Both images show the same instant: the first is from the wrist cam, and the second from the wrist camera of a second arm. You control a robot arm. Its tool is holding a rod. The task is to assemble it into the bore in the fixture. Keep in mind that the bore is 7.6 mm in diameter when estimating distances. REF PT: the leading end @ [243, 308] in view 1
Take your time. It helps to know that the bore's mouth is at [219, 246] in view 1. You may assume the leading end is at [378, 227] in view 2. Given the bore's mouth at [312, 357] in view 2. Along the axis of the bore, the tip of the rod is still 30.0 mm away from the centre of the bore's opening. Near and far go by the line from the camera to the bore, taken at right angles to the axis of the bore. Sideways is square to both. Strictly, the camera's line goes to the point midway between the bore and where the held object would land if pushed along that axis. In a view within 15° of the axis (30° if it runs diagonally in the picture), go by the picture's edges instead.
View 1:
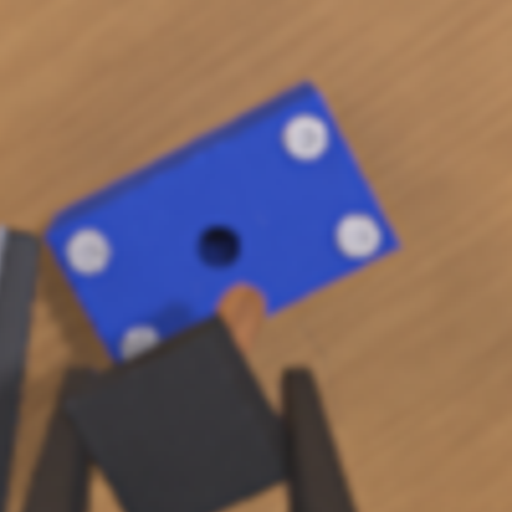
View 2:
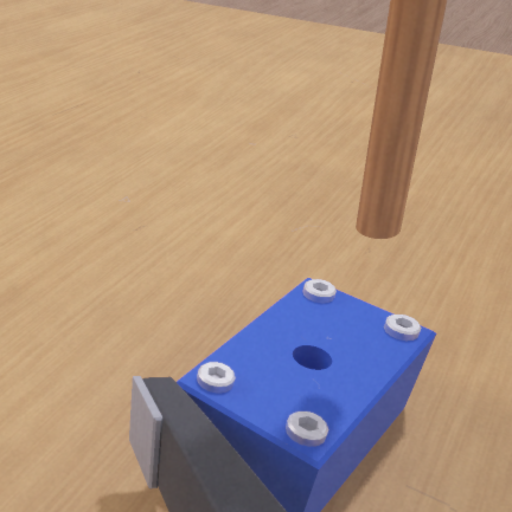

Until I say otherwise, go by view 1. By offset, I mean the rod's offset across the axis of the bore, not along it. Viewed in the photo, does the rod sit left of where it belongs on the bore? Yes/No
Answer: No

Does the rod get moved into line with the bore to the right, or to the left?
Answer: left

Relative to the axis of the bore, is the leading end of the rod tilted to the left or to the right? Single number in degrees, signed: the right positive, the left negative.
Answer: 9

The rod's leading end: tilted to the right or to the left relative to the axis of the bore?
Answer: Right

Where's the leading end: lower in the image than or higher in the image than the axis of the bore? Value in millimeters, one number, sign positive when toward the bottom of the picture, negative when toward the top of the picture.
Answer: 2.8

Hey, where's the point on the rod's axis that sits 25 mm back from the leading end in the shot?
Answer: [220, 354]

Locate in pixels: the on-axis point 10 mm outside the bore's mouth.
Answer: [220, 259]

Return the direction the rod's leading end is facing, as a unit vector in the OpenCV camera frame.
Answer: [0.16, -0.10, 0.98]

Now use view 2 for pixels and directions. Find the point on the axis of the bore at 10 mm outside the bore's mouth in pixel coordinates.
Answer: [324, 316]

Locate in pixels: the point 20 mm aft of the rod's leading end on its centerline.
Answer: [398, 114]

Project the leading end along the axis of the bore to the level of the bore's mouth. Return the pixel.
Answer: [333, 363]

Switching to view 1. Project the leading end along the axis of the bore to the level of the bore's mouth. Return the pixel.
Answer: [236, 263]

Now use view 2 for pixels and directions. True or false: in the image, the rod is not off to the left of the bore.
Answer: True

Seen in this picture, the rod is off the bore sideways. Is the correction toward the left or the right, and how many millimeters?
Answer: Toward the left, 4.0 mm
